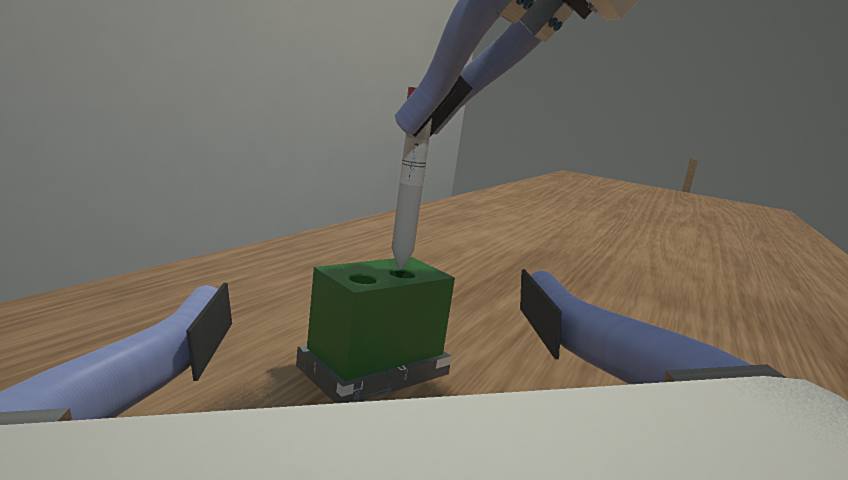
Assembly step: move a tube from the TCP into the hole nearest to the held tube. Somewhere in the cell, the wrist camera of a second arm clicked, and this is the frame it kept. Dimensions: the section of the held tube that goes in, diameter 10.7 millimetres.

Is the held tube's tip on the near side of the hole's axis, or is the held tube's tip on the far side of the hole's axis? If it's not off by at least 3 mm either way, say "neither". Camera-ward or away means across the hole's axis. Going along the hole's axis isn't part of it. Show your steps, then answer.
Bottom at (400, 268), hole at (402, 273)
Gap along the axis ≈ 2.2 mm
Pushed straight in, it lands at (399, 272)
Its miss has a component of 0.6 px to the far side
Scale that way ≈ 0.67 px/mm
Offset = 0.6 / 0.67 = 0.9 mm
Answer: neither

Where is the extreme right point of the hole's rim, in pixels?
(415, 275)

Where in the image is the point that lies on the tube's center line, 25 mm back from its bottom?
(407, 216)

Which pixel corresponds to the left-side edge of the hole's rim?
(389, 271)

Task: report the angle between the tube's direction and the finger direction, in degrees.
36

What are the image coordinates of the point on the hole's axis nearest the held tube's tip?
(403, 269)
